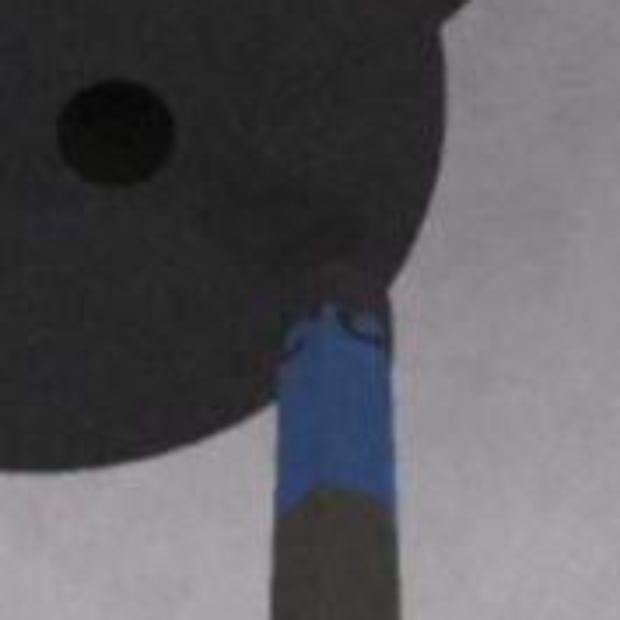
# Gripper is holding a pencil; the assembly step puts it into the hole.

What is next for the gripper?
Tilt the pencil's rear end 5° right and 8° to the far side, pivoting on its leading end. Shift the pencil 16.0 mm left and 13.0 mm to the near side. Then push it straight in.
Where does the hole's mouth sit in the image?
[115, 134]
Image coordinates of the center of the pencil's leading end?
[336, 311]
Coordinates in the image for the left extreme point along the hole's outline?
[56, 144]
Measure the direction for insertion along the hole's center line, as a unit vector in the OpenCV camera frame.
[-0.11, -0.65, 0.75]
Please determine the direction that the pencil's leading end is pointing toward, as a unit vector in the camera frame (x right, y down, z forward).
[0.00, -0.55, 0.84]
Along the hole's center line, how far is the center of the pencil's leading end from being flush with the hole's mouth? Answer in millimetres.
12.2 mm
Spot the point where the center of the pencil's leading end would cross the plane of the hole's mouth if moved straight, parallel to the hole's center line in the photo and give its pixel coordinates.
[320, 238]
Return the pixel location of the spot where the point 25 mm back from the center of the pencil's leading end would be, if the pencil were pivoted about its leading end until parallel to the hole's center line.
[371, 478]
